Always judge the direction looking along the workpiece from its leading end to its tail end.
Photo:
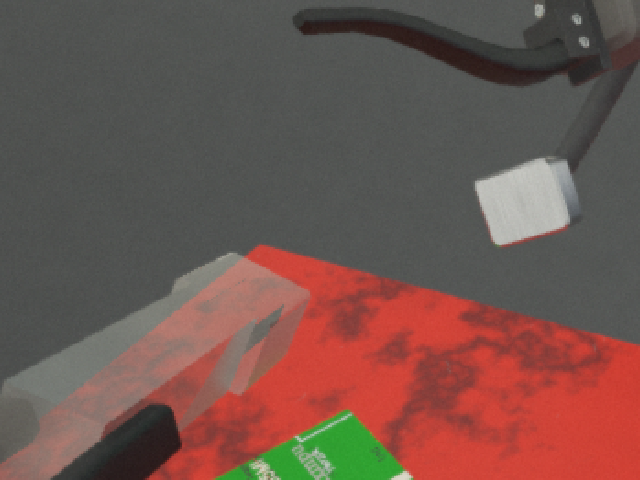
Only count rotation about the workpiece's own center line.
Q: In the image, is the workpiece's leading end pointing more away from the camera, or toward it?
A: Away
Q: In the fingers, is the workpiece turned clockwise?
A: No
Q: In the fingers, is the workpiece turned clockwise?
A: No
